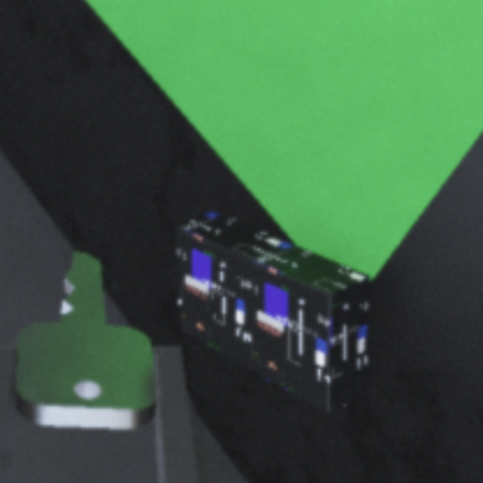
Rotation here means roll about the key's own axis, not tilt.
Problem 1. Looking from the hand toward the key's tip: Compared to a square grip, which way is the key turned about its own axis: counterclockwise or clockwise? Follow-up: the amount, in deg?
clockwise, 5.6°
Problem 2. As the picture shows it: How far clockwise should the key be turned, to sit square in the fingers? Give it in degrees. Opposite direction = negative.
-5.6
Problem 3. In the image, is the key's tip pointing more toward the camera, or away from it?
away
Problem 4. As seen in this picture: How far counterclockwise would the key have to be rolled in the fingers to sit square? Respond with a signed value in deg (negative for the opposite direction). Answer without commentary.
5.6
